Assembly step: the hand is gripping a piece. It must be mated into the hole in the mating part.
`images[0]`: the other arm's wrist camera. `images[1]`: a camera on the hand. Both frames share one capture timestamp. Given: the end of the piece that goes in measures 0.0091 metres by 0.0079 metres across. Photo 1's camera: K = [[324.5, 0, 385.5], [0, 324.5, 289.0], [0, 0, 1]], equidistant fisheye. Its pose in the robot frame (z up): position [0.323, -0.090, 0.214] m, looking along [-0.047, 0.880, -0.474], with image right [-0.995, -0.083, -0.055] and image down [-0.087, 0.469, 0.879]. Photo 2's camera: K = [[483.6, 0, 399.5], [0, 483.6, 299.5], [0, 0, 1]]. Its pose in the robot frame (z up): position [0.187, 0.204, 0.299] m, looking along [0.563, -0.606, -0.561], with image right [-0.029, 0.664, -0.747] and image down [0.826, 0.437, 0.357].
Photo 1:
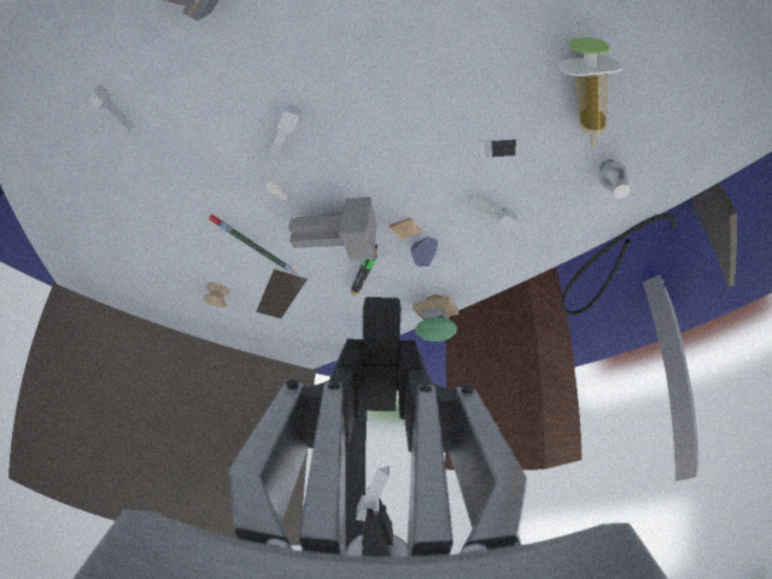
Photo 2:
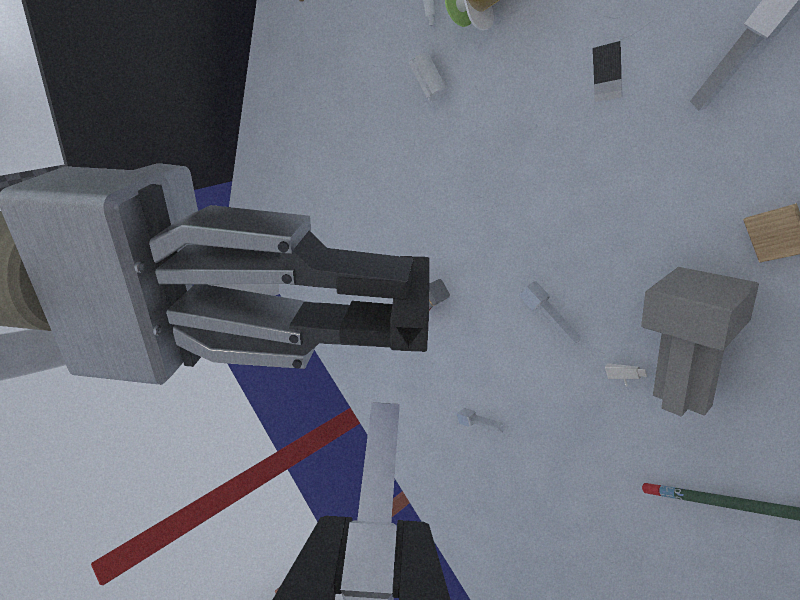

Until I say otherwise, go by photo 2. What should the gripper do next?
Swing the piece's tail end 14° nearer to the camera, pivoting on its tip. Shift the piece 5.9 mm to the right and 4.5 mm further from the camera. Then push it straight in.
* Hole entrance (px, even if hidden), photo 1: (379, 403)
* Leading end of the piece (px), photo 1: (385, 469)
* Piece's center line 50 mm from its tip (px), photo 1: (366, 510)
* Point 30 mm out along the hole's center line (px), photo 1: (378, 441)
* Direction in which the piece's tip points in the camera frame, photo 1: [0.27, -0.92, -0.28]
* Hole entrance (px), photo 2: (409, 334)
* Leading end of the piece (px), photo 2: (385, 406)
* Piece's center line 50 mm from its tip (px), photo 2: (369, 575)
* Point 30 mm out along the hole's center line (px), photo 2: (405, 380)
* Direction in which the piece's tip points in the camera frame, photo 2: [0.06, -0.70, 0.71]
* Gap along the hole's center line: 49.3 mm
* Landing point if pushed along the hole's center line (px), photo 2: (395, 324)
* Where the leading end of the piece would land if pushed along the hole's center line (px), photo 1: (388, 409)
